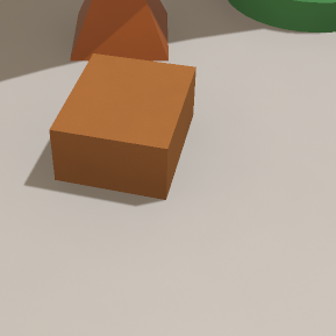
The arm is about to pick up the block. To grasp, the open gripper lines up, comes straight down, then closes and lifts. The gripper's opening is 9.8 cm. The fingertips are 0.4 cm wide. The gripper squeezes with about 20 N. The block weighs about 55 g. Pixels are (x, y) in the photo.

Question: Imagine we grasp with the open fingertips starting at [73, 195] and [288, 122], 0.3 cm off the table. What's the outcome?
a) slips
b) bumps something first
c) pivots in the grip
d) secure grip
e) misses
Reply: a
